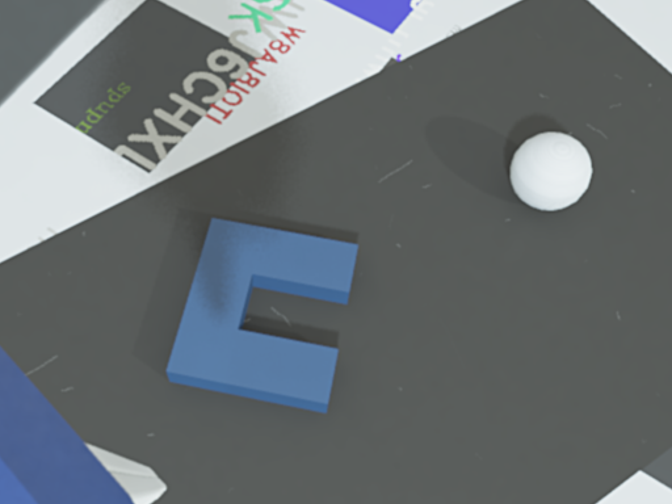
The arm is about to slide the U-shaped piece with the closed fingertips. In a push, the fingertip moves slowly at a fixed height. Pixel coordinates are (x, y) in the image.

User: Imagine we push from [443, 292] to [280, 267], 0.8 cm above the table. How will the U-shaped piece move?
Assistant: It slides, and turns counterclockwise by about 25° (seen from above).
